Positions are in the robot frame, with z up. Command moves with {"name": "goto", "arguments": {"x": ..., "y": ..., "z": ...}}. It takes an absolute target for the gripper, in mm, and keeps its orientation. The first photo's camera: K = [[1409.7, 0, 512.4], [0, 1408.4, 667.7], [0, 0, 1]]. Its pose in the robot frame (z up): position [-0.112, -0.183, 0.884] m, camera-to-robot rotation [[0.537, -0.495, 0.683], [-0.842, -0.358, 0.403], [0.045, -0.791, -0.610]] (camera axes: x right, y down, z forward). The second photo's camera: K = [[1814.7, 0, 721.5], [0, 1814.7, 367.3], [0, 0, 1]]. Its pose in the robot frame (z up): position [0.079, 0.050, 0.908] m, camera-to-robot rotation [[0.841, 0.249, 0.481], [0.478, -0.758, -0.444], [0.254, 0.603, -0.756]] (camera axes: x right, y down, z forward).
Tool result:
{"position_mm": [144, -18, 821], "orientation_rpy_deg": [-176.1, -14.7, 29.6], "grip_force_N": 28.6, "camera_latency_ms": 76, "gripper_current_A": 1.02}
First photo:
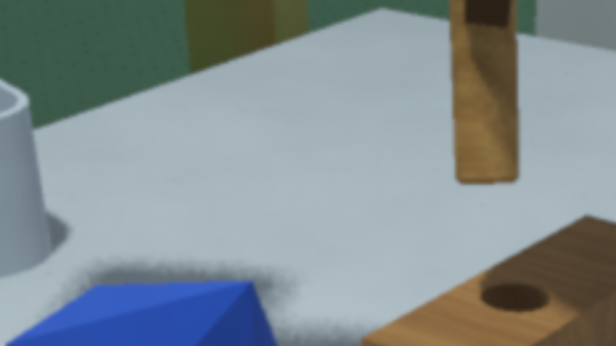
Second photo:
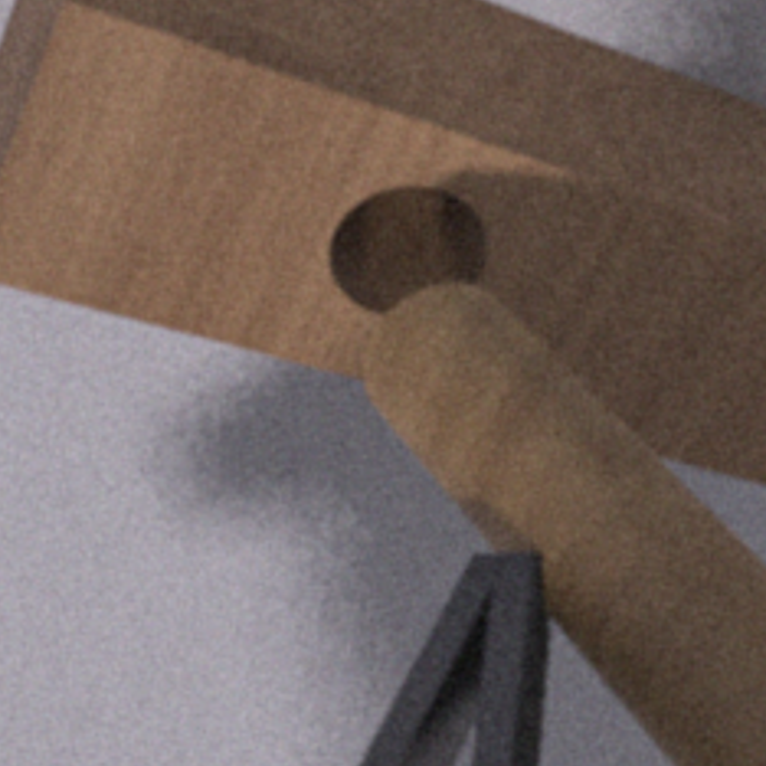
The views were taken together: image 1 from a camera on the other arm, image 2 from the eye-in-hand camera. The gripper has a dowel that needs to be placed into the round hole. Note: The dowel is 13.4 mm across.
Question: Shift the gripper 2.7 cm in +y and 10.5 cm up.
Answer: {"name": "goto", "arguments": {"x": 144, "y": 9, "z": 926}}
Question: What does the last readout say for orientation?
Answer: [-176.1, -14.7, 29.6]
